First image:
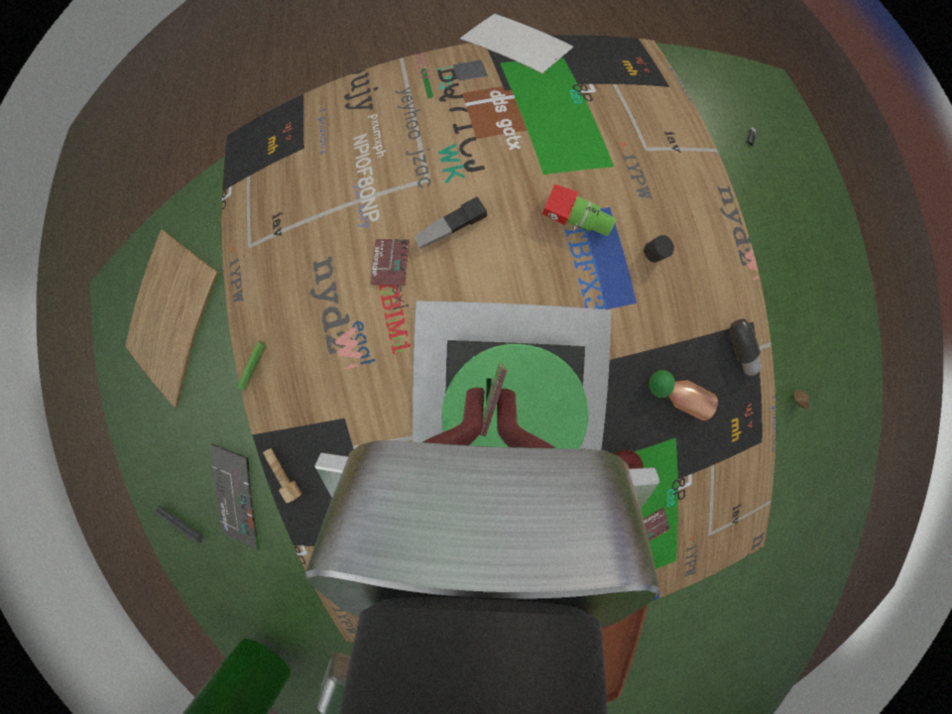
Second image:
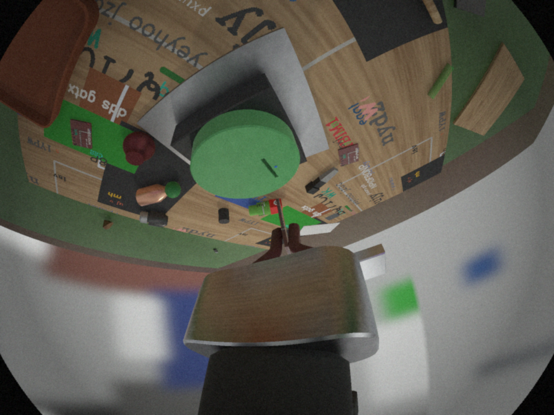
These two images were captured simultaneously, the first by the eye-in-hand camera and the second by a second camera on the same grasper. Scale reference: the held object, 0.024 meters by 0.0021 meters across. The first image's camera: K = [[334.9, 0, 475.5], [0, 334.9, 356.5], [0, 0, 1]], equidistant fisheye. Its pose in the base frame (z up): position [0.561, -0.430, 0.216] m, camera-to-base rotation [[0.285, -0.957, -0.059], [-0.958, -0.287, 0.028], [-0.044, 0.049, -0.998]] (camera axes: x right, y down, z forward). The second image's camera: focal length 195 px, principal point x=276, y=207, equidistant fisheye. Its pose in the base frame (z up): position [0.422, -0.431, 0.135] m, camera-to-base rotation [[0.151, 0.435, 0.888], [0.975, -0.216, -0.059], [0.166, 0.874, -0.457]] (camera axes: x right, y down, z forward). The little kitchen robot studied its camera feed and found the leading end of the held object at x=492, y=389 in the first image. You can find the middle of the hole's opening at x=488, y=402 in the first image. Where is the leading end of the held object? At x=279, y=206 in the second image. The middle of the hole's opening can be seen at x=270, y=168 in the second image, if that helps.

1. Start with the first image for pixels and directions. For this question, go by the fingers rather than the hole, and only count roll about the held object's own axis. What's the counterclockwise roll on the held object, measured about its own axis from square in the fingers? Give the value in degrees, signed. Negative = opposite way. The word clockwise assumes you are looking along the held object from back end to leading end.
-15

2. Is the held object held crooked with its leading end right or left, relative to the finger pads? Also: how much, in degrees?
0°

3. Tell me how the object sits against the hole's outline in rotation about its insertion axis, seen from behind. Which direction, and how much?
Clockwise, 15 degrees

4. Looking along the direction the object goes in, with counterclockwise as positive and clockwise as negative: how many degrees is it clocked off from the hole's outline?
-15°

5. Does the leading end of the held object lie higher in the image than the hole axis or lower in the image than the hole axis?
higher

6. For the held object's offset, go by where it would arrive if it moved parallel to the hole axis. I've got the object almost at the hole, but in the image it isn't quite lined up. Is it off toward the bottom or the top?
top
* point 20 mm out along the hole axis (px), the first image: x=487, y=410
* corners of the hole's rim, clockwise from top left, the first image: x=486, y=378, x=491, y=378, x=489, y=425, x=484, y=425
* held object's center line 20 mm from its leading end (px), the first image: x=493, y=397
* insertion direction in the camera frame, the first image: [0.04, -0.05, 1.00]
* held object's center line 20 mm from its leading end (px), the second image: x=284, y=233
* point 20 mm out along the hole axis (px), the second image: x=274, y=192
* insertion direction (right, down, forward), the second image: [-0.17, -0.87, 0.46]
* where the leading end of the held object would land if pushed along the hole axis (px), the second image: x=273, y=176
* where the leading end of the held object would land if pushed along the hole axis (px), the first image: x=492, y=382

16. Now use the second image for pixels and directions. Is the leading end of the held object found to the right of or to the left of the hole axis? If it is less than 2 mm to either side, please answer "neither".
neither

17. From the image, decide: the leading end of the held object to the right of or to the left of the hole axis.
right
